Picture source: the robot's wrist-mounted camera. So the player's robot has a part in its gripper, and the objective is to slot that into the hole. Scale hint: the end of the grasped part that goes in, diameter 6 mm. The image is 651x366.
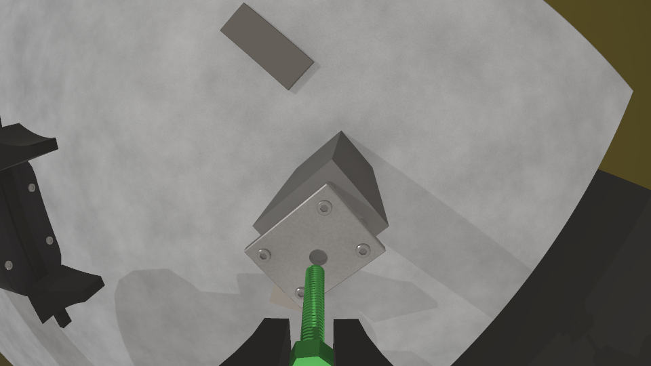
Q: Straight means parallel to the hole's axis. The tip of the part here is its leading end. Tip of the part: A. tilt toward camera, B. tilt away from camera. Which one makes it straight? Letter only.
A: B
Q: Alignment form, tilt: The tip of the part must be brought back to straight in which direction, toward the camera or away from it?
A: The tip must be brought back 4° away from the camera.
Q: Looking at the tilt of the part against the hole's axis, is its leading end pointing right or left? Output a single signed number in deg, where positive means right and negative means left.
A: -5
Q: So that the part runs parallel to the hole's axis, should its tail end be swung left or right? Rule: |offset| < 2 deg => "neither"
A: Left
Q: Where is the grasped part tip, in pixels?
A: (315, 271)
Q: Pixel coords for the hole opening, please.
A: (318, 257)
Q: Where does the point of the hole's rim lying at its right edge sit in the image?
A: (327, 259)
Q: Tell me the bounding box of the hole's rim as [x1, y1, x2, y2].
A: [309, 249, 327, 265]
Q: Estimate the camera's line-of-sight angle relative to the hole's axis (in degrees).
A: 28 deg
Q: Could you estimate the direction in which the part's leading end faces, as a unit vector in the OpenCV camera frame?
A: [0.00, -0.34, 0.94]
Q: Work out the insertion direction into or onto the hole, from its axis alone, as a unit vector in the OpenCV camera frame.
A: [0.08, -0.25, 0.96]
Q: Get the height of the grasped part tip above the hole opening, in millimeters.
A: 10.0 mm
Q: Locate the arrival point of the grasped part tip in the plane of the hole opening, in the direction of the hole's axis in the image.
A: (318, 257)
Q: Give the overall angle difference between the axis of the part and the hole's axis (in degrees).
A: 7 deg
